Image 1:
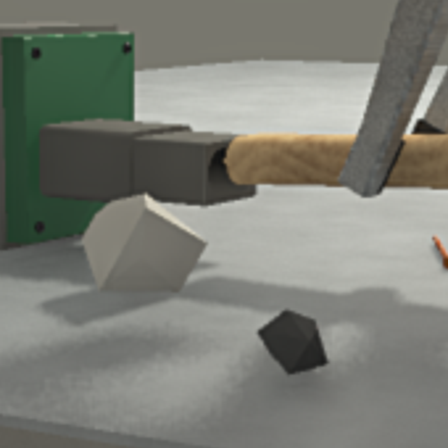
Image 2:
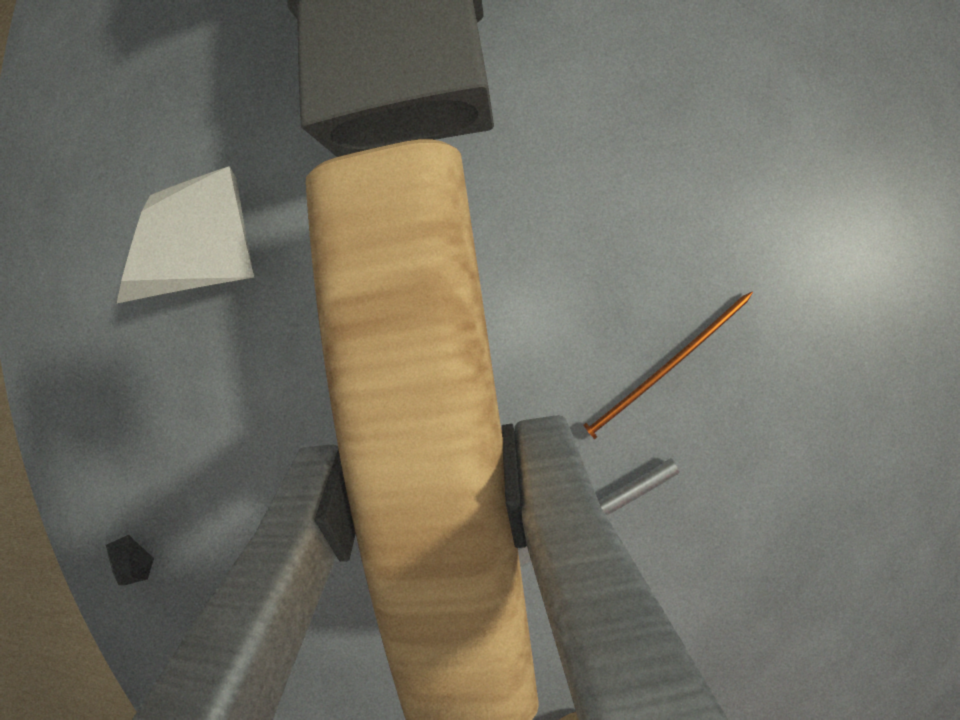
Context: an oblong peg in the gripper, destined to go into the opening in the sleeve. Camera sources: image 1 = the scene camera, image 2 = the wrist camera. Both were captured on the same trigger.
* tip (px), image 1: (246, 158)
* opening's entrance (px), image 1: (231, 170)
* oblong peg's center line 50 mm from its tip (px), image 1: (380, 160)
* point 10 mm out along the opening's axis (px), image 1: (256, 172)
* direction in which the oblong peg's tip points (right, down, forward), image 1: [-0.85, -0.06, 0.52]
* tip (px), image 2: (381, 163)
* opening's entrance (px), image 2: (403, 125)
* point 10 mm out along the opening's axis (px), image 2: (409, 174)
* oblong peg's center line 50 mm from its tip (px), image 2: (420, 451)
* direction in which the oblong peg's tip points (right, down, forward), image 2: [-0.14, -0.99, -0.03]
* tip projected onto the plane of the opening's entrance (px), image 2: (377, 120)
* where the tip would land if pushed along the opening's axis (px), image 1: (225, 157)
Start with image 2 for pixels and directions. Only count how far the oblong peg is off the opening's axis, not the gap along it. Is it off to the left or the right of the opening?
left
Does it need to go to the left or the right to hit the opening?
right
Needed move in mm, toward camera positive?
-4 mm
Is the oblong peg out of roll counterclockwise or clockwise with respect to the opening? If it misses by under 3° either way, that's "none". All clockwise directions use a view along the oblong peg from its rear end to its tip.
none
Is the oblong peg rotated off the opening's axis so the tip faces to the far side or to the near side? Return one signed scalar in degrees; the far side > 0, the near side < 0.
+3
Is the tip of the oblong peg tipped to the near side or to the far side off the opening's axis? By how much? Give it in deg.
far side, 3°
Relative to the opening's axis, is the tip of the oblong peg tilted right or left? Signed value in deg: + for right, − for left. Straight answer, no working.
0
